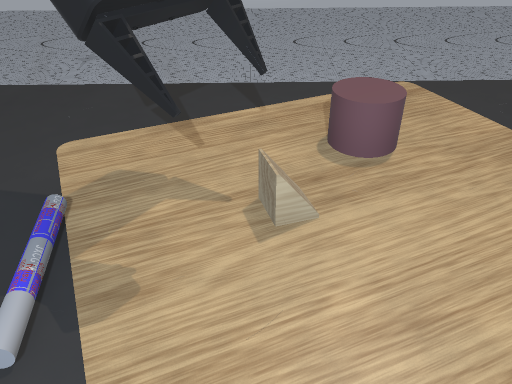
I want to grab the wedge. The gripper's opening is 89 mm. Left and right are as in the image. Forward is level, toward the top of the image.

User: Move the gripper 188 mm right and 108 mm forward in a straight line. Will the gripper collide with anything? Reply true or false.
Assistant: false
